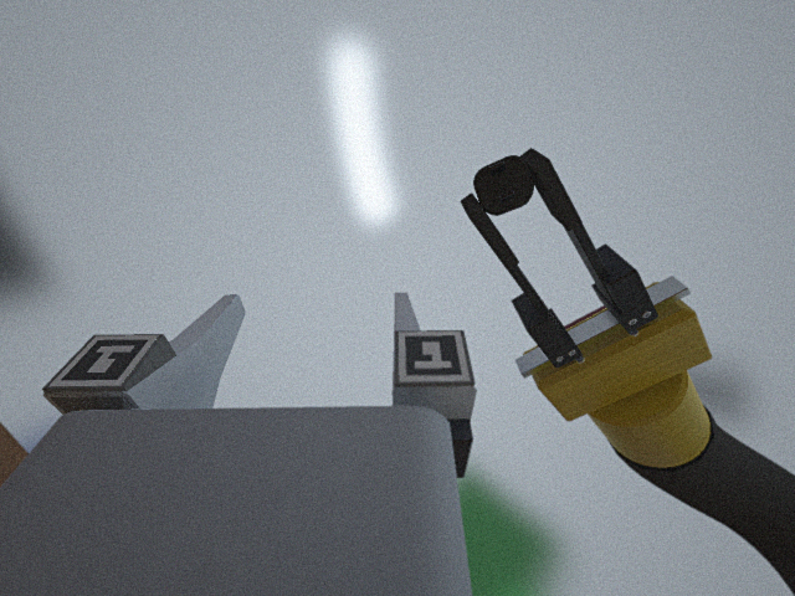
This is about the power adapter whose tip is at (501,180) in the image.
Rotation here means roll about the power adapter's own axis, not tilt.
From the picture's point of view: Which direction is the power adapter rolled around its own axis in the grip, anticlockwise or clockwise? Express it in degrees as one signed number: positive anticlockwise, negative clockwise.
-15
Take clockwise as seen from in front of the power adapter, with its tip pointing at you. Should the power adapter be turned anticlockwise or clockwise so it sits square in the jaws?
anticlockwise
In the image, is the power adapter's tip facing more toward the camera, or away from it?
toward
